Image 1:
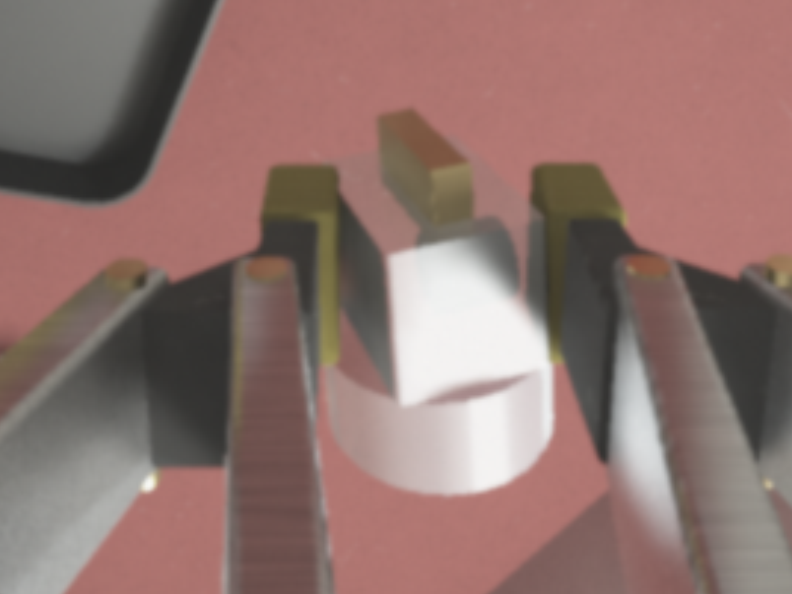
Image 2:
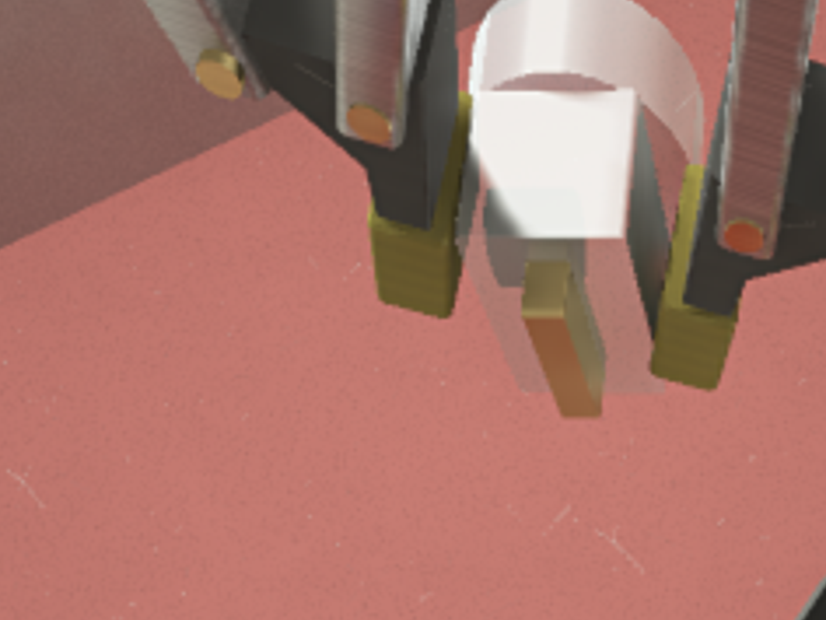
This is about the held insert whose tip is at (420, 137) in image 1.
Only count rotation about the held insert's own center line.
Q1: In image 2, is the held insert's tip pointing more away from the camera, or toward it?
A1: Toward
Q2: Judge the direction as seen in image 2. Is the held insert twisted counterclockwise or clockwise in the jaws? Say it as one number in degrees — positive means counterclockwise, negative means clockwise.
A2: 18
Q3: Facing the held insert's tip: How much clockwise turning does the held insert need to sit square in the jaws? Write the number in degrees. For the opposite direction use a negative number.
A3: 18
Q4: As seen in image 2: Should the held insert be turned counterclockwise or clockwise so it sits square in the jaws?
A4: Clockwise
